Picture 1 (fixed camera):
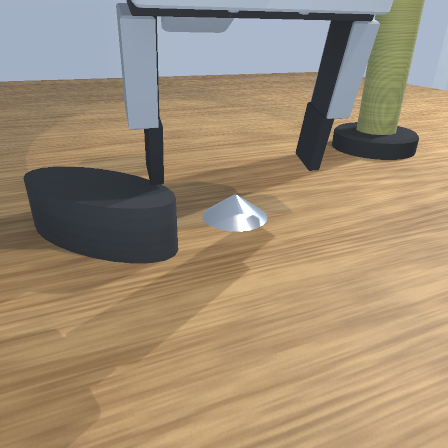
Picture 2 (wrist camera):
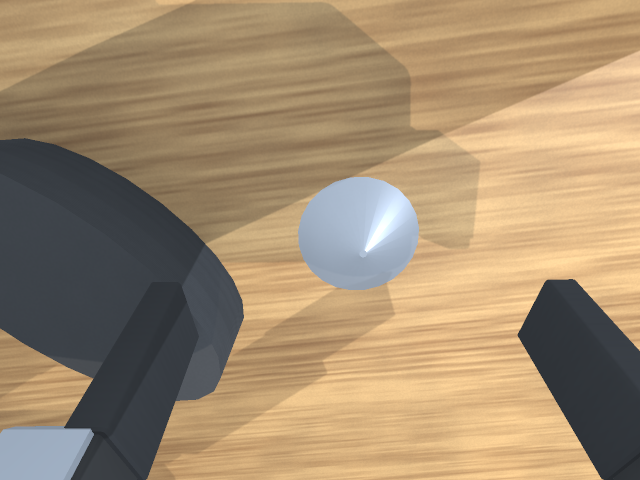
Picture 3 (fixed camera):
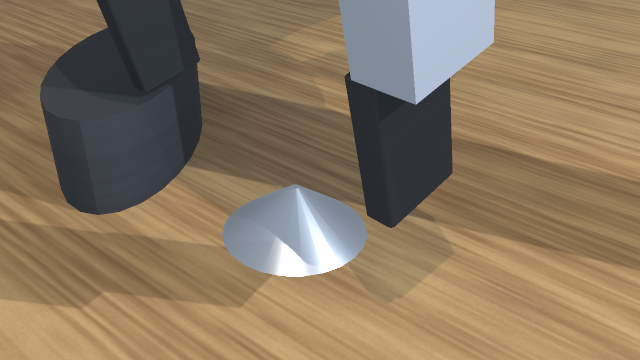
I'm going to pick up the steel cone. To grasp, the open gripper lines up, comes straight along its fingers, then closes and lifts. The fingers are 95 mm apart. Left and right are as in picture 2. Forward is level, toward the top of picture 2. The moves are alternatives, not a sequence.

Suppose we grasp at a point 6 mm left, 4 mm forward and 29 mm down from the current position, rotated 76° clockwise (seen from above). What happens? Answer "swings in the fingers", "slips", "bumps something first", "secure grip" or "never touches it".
slips

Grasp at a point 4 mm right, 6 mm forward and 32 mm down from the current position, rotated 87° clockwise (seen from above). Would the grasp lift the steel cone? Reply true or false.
false
